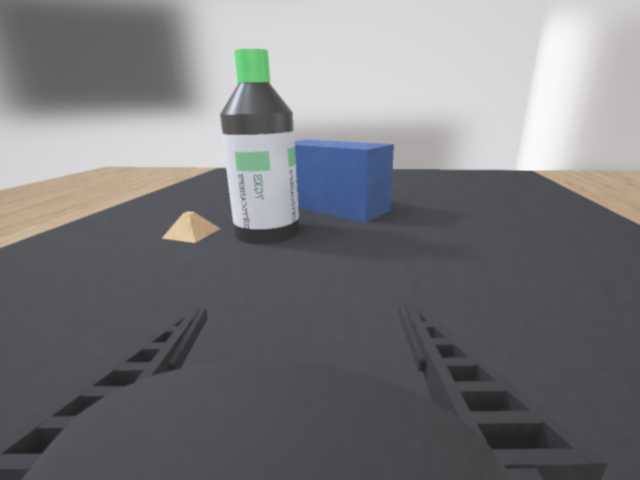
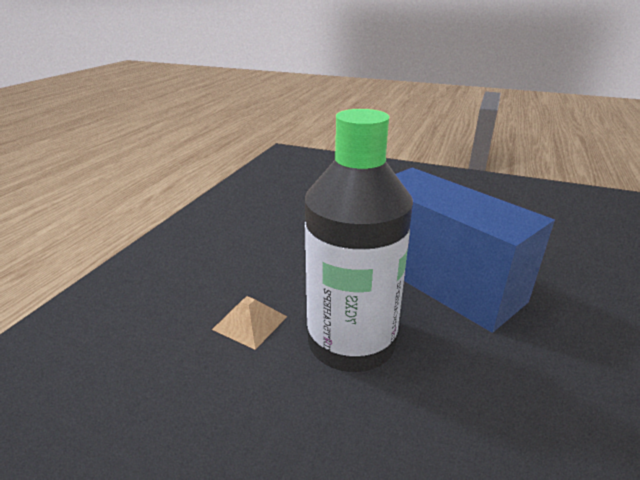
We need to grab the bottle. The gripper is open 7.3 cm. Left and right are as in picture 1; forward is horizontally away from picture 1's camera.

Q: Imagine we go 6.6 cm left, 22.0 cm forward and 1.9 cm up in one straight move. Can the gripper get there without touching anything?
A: No
